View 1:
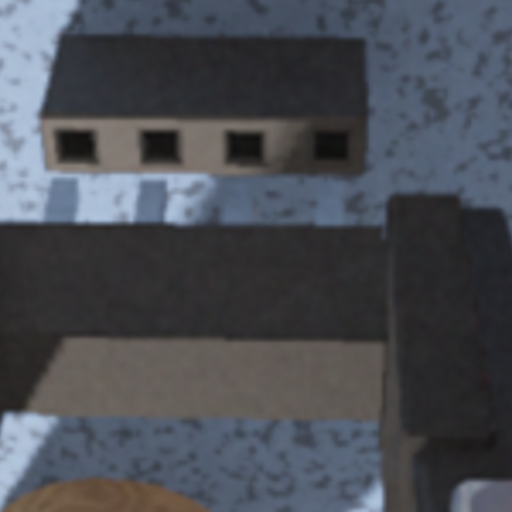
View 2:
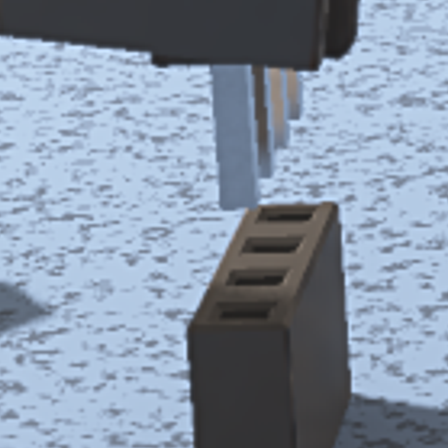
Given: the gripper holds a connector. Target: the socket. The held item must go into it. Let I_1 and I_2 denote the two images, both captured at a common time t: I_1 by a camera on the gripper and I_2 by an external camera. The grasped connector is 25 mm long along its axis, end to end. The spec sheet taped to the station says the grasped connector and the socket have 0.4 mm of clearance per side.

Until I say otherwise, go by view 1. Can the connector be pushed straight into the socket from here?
Yes. It's lined up and straight, so slide it straight in.
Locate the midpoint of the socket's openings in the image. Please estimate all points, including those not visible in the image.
(203, 147)
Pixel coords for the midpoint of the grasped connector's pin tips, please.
(197, 189)
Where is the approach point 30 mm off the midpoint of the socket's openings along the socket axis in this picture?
(180, 363)
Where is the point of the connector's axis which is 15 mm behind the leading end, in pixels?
(185, 296)
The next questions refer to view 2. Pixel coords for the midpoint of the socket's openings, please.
(265, 260)
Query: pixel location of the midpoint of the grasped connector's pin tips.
(263, 159)
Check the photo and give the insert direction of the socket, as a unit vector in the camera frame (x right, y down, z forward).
[0.06, 0.97, 0.24]
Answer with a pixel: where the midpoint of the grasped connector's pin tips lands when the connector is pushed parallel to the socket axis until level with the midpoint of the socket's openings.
(270, 260)
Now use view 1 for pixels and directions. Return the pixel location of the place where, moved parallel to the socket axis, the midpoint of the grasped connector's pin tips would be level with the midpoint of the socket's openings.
(202, 144)
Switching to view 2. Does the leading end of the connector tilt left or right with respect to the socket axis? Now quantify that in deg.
0°
